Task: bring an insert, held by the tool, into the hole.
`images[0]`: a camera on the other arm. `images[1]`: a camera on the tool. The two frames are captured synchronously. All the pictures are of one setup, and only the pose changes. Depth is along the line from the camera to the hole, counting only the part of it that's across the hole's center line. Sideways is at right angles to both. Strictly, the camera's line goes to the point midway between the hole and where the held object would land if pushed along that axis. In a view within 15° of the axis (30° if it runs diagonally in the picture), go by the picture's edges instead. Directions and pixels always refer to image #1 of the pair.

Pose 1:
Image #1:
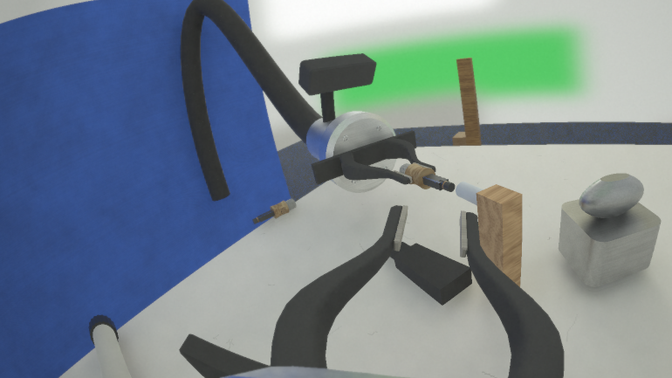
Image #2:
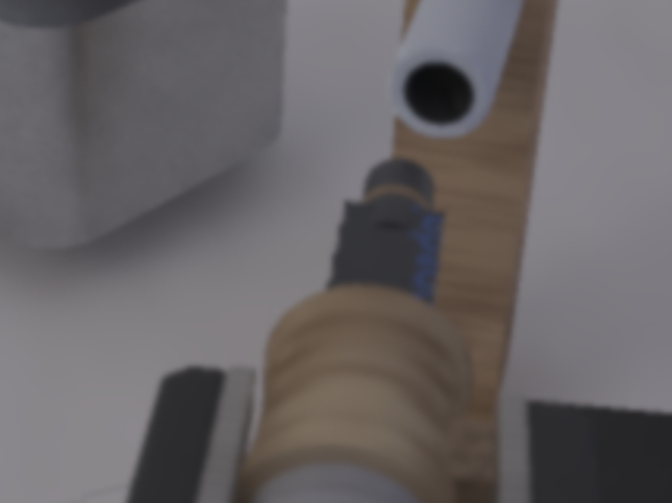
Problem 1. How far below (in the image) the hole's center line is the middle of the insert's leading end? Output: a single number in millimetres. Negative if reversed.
1.6
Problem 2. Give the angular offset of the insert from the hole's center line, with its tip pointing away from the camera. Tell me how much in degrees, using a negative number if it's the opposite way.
5
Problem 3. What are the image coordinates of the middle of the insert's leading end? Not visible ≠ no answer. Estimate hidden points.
(451, 187)
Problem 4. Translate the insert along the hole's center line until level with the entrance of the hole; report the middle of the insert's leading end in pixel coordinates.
(463, 193)
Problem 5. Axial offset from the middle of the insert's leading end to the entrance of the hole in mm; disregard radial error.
11.8 mm

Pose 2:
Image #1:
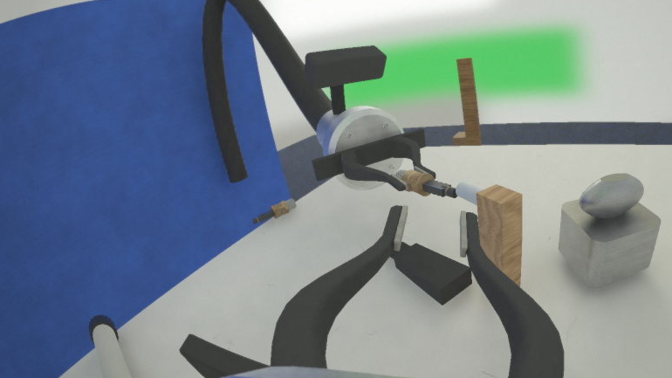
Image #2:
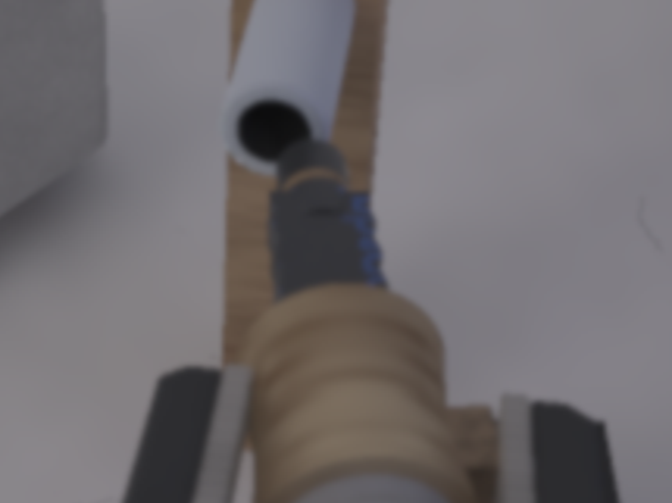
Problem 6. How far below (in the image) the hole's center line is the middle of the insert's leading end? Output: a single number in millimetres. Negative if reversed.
3.7
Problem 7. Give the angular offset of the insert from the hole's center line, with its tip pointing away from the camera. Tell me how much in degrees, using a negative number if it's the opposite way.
9
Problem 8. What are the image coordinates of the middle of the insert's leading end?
(455, 193)
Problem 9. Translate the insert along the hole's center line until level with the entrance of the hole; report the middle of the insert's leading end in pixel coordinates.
(457, 194)
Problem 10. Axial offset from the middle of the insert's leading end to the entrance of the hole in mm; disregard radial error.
1.6 mm

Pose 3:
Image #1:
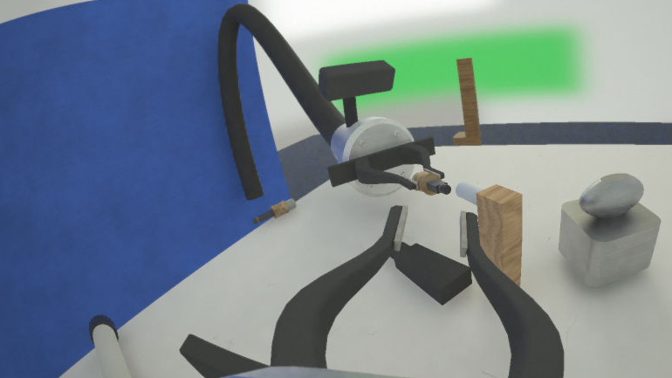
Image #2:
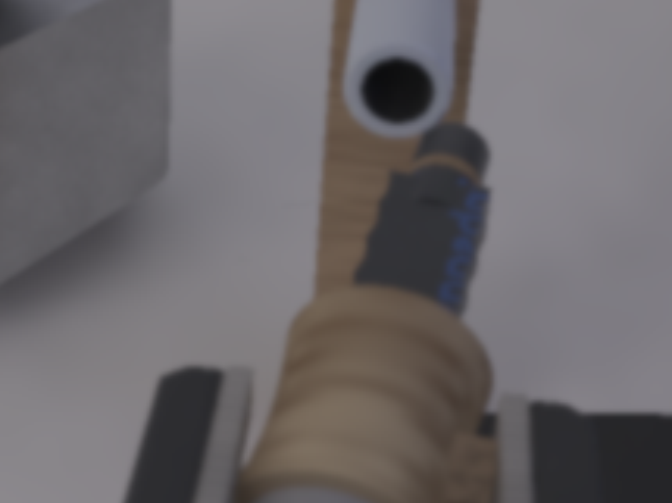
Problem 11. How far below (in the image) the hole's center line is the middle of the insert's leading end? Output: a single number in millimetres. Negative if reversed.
4.0
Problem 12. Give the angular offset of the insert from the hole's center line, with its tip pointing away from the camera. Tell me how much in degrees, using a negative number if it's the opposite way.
-14
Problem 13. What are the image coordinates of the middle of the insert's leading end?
(447, 189)
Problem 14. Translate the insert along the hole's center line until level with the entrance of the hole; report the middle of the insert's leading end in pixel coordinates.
(454, 193)
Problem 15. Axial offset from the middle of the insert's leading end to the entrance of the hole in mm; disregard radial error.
7.9 mm
